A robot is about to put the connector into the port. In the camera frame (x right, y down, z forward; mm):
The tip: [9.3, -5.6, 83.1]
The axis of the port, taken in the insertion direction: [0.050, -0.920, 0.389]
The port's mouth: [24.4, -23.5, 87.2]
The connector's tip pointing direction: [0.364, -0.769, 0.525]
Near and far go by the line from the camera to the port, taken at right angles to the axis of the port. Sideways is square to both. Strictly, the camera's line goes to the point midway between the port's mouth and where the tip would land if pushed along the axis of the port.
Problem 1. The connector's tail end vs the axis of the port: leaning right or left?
Left

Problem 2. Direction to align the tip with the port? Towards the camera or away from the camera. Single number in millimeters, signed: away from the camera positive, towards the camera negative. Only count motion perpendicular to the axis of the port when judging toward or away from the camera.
-0.4

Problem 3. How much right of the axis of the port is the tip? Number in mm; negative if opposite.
-14.5

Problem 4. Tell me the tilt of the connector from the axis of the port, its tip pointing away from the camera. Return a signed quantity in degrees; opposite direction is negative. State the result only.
15
